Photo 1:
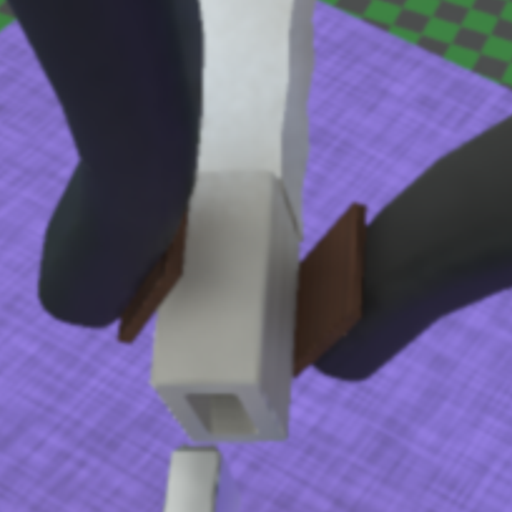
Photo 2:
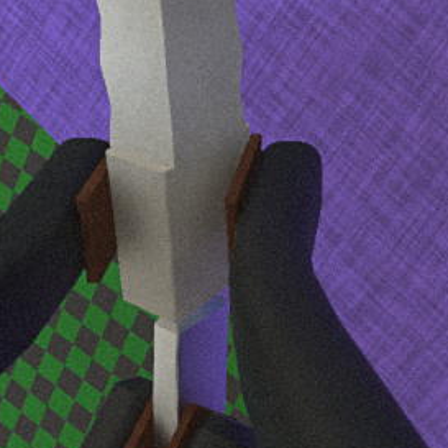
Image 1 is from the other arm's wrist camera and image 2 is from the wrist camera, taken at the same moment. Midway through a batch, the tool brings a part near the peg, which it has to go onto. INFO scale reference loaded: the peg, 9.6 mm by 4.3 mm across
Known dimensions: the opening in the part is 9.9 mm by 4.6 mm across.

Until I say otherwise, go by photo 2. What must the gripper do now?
Swing the part's tail end 5° right and 5° to the far side, pivoting on its leading end. Move the part 1.6 mm to the far side. Then push it straight on.
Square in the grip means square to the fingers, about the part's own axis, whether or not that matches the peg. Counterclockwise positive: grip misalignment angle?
-31°
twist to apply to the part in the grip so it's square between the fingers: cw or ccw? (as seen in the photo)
ccw
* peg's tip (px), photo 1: (208, 464)
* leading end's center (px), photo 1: (222, 414)
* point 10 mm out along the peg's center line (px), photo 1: (220, 365)
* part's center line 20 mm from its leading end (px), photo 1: (238, 213)
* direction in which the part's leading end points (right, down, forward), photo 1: [0.00, 0.93, -0.36]
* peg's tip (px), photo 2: (192, 304)
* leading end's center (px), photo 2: (192, 281)
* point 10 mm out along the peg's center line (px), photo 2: (194, 233)
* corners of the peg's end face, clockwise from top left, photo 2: (159, 315), (206, 287), (224, 294), (178, 323)
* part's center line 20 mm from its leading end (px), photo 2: (180, 138)
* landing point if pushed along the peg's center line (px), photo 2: (191, 311)
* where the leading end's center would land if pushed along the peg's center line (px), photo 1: (217, 458)
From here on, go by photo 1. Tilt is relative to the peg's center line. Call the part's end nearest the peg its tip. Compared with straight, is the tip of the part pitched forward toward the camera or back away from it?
The tip is pitched back away from the camera.
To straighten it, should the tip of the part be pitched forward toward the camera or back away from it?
The tip should be pitched forward toward the camera.
